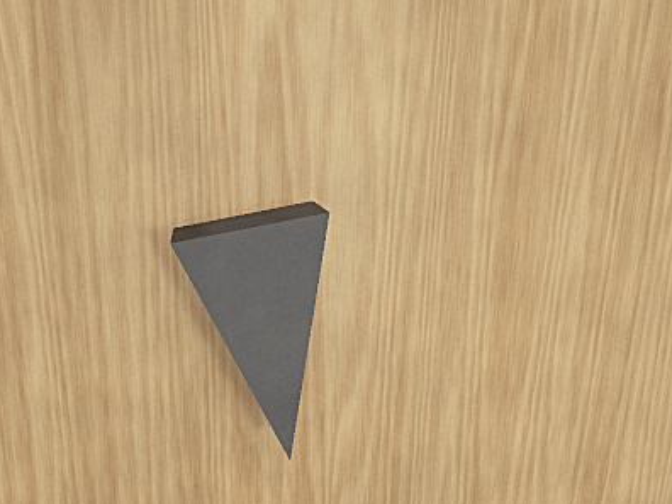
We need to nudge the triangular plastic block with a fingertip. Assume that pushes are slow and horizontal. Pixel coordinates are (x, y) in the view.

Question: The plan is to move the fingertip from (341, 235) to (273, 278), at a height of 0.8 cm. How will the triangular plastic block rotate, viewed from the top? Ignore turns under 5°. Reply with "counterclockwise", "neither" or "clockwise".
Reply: counterclockwise
